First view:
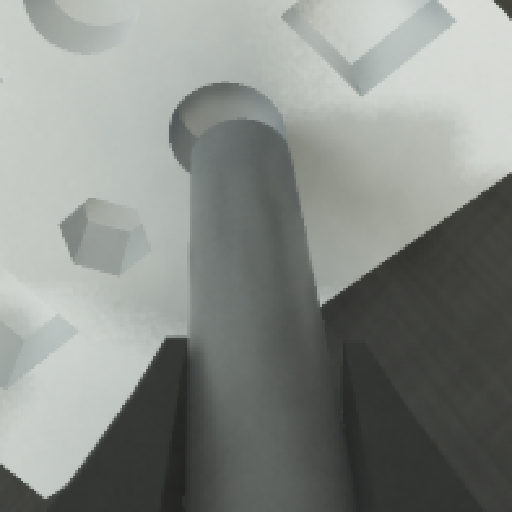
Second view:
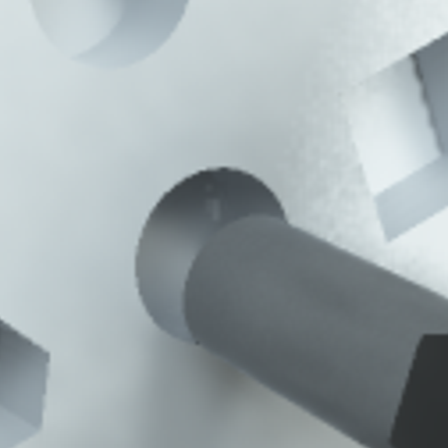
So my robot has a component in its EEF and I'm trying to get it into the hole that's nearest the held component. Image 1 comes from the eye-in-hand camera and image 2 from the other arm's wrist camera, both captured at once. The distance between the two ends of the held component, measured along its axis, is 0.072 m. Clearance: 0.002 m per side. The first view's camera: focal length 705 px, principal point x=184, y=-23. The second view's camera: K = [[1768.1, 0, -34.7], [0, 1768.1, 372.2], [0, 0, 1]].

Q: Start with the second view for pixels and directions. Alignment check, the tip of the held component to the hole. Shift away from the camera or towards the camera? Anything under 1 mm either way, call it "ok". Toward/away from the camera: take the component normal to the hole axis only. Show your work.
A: The second view: tip at x=243, y=285, hole at x=214, y=257
The first view: tip at x=240, y=158, hole at x=227, y=135
Let g be the gap along the axis, d the offset away from the second view's camera, and s the offset downward in the second view
s ≈ 2.1 mm
In the second view it looks 4.6 mm out along the axis: 0.55 g + 0.83 d - 0.01 s = 4.6
In the first view it looks 2.8 mm across the axis (right is positive): 1.0 d + 0.04 s = 2.8
Solving: g = 4.3 mm, d = 2.7 mm
So: Towards

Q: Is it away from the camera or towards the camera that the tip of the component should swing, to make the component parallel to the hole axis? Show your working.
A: Tip at x=243, y=285
20 mm back along its center line: x=338, y=336
If it were straight, that would be at x=335, y=319
The difference has a component of 9.8 px away from the camera
At about 6.9 px/mm, that's 9.8 / 6.9 = 1.4 mm
Its back end leans asin(1.4 / 20) = 4° that way, so its tip points towards the camera
So: Away

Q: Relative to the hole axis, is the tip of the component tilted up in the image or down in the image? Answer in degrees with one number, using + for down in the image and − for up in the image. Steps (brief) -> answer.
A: Tip at x=243, y=285
20 mm back along its center line: x=338, y=336
If it were straight, that would be at x=335, y=319
The difference has a component of 15.2 px down in the image
At about 8.63 px/mm, that's 15.2 / 8.63 = 1.8 mm
Its back end leans asin(1.8 / 20) = 5° that way, so its tip points up in the image
So: -5

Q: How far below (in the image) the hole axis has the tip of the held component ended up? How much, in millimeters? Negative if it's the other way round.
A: +2.1
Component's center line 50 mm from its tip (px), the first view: x=262, y=410
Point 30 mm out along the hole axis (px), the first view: x=220, y=236
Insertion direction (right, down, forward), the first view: [0.09, -0.30, 0.95]
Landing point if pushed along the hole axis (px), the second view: x=225, y=278
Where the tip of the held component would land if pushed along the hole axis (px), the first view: x=240, y=146
